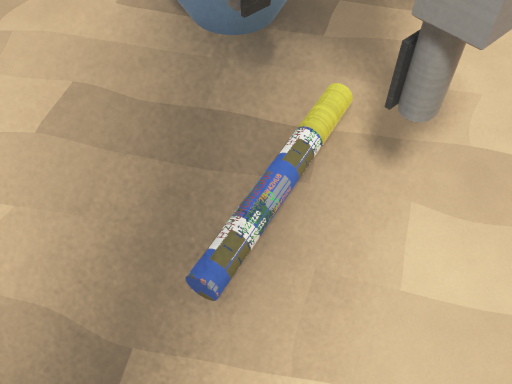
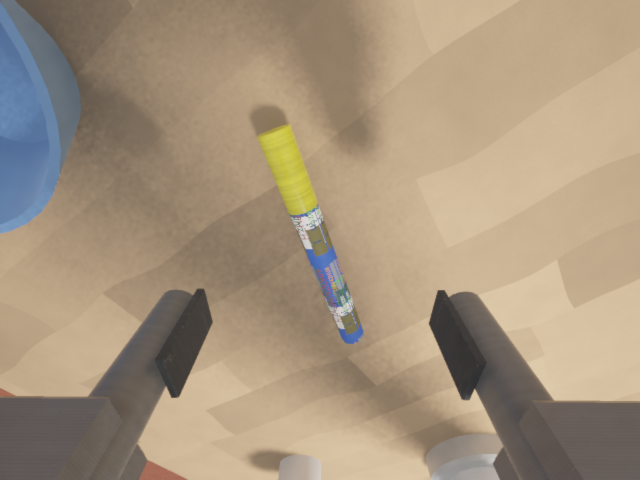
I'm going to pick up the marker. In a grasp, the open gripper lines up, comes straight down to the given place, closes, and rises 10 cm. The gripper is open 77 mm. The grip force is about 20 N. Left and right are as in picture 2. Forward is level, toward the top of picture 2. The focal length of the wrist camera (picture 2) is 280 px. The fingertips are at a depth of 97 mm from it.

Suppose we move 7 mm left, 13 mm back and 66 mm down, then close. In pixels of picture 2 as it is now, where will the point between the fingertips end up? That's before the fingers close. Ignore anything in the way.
(309, 242)

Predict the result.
It's held firmly, and lifts cleanly.

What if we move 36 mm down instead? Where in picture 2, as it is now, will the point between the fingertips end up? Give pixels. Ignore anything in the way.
(321, 250)

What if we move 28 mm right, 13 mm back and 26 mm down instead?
(382, 285)

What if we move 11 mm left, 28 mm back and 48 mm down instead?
(300, 282)

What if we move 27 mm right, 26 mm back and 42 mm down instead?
(371, 286)

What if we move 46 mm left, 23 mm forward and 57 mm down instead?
(225, 187)

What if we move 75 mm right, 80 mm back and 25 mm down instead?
(454, 381)

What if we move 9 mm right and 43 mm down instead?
(339, 242)

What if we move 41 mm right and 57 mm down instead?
(399, 229)
